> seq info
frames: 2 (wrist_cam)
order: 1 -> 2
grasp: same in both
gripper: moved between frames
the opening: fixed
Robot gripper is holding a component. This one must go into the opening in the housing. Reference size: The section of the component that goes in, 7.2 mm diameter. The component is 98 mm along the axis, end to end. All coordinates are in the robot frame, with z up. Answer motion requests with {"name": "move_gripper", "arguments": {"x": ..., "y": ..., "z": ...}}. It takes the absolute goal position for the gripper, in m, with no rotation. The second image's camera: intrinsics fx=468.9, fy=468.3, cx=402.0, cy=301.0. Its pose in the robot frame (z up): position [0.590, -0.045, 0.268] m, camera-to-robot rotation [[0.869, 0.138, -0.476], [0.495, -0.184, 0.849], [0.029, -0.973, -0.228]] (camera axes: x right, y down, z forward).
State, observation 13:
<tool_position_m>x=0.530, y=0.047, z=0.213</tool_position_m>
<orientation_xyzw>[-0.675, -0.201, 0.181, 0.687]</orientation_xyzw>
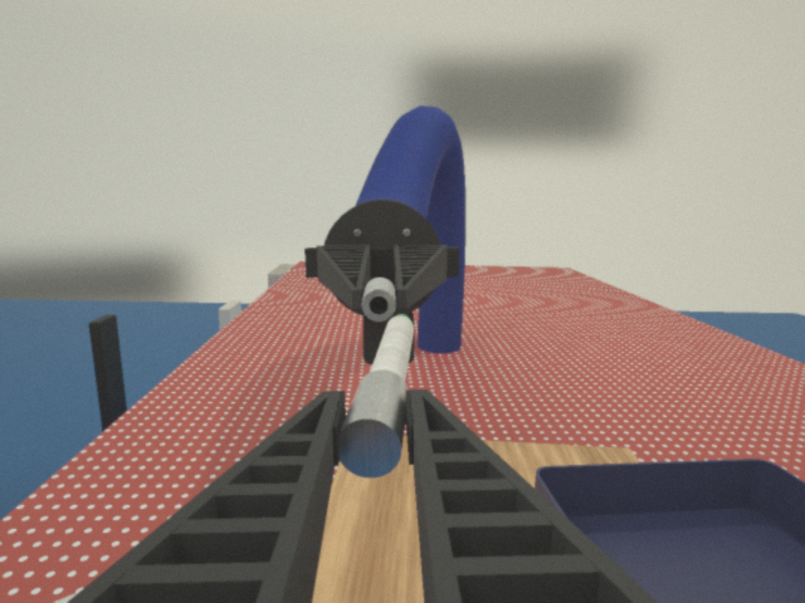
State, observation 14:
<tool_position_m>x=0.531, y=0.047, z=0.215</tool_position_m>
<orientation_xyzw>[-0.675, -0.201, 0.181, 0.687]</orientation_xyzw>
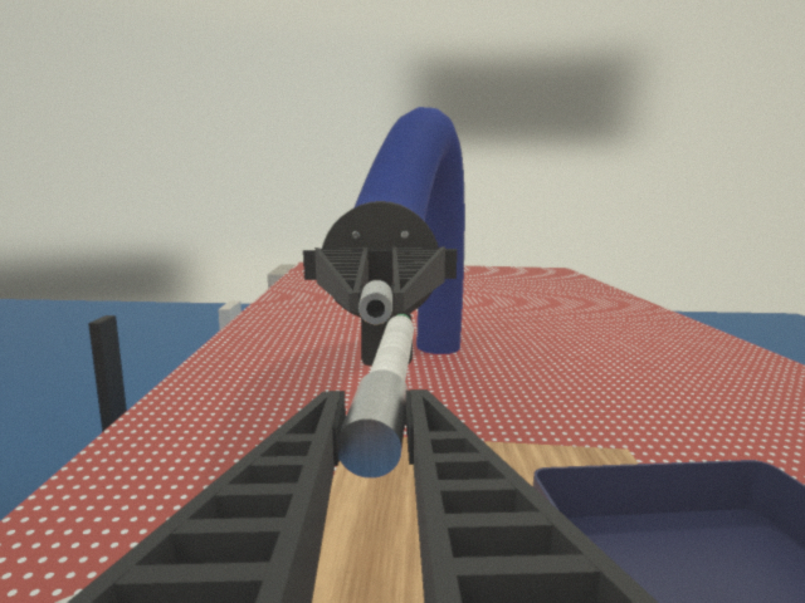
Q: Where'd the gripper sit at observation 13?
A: x=0.530, y=0.047, z=0.213
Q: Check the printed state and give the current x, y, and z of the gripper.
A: x=0.531, y=0.047, z=0.215
